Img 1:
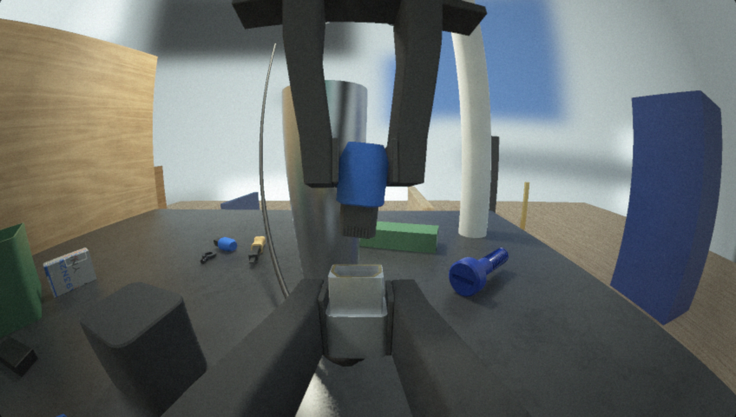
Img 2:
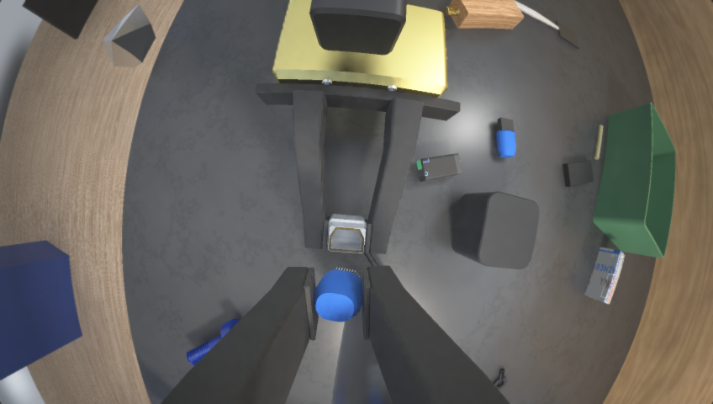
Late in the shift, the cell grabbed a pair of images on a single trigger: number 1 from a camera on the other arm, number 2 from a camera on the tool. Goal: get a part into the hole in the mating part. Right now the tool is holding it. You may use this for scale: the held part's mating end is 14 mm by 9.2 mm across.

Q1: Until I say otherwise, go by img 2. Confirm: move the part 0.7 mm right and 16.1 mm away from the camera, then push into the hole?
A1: No. That move goes the wrong way. Swing the part's rear end 6° right and 5° away from the camera, pivoting on its leading end. Turn it 3° counterclockwise, as seen from its rear end. Shift the part 0.7 mm right and 16.1 mm towards the camera. Then push it straight in.
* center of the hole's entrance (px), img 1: (356, 270)
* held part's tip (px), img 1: (356, 234)
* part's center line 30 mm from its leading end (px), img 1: (364, 154)
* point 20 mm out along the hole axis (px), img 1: (355, 210)
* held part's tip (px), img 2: (344, 277)
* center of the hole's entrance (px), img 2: (346, 239)
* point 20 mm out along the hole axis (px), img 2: (346, 251)
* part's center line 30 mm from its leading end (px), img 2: (336, 303)
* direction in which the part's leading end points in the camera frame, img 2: [0.06, -0.01, 1.00]
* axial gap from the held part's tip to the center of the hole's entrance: 8.8 mm
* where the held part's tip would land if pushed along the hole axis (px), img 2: (345, 271)
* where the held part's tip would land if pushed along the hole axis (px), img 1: (357, 256)

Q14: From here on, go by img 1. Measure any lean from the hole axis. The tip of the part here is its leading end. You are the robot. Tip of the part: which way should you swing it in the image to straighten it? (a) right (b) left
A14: a
